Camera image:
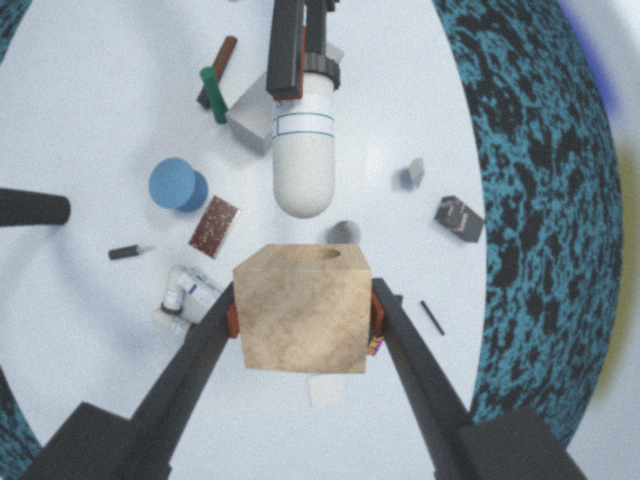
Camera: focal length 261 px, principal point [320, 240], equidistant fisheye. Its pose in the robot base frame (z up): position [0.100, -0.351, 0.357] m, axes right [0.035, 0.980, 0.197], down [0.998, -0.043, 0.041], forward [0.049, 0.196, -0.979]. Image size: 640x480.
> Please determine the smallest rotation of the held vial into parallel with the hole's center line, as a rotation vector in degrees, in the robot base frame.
[0, 0, 0]
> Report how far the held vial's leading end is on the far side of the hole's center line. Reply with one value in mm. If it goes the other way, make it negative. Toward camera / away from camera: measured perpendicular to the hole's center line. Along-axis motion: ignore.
0.6
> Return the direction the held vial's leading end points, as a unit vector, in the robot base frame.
[0.99, 0.00, -0.12]
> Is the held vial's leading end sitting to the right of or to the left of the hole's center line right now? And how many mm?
left, 2.0 mm
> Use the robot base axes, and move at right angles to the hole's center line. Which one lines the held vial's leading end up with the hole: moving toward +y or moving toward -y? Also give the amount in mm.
+y, 1.9 mm
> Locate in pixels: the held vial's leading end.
[304, 218]
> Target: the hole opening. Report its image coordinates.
[309, 253]
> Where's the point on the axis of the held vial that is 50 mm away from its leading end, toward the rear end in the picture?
[303, 102]
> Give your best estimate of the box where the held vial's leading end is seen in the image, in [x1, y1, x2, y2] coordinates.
[298, 217, 310, 218]
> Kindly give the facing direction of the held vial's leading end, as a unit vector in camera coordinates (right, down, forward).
[0.01, 0.99, 0.17]
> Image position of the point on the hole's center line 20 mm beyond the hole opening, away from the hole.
[308, 205]
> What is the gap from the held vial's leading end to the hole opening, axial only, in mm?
14.7 mm
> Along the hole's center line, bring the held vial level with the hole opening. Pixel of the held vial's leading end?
[305, 253]
